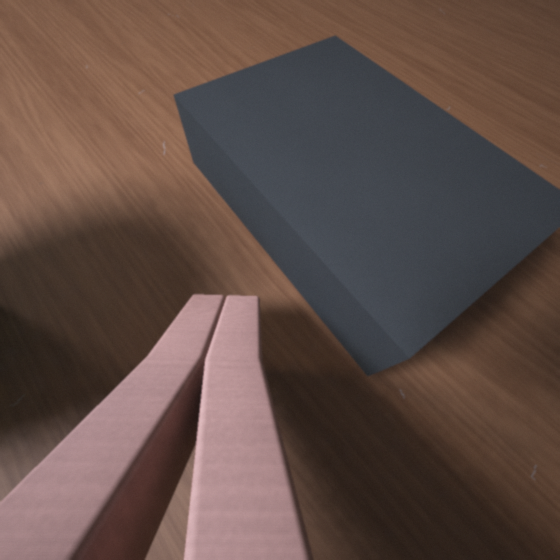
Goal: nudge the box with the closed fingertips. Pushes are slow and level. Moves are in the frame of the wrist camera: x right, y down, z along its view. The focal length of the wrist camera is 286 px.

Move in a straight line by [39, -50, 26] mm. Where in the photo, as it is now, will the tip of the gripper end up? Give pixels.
[337, 184]

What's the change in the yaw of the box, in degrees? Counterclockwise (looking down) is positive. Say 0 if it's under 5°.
0
